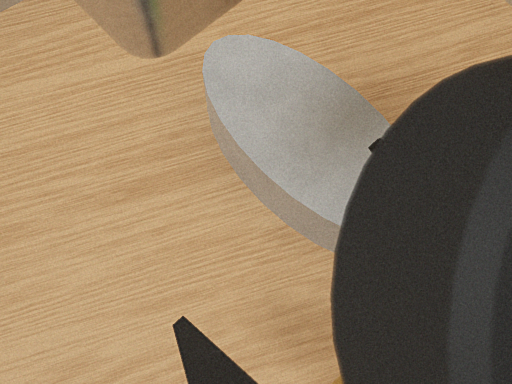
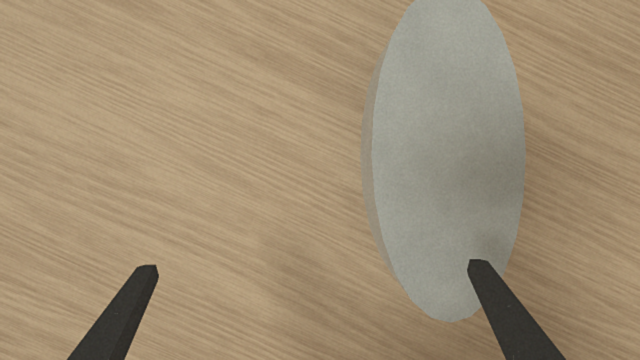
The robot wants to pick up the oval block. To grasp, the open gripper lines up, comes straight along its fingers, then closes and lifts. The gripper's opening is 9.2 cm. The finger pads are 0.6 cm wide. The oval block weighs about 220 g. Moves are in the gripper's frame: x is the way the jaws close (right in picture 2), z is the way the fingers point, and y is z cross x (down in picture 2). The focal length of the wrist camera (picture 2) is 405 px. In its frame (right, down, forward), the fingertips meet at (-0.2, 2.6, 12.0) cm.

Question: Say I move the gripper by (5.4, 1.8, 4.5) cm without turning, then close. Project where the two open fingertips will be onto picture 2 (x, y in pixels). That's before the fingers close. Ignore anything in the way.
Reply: (332, 222) and (552, 219)

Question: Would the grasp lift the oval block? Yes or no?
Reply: Yes

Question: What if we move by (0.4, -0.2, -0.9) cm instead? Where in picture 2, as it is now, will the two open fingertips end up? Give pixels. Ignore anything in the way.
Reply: (160, 288) and (495, 282)

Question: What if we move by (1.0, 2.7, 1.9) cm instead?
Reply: (216, 286) and (463, 282)
